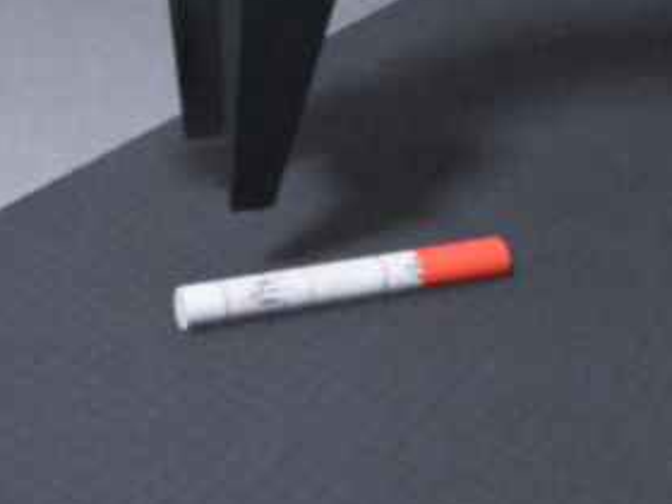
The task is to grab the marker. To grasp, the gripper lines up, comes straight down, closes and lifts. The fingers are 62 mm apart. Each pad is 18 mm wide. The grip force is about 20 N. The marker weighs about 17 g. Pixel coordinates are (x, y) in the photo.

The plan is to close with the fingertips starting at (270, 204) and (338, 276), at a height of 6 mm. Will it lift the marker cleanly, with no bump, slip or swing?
No.
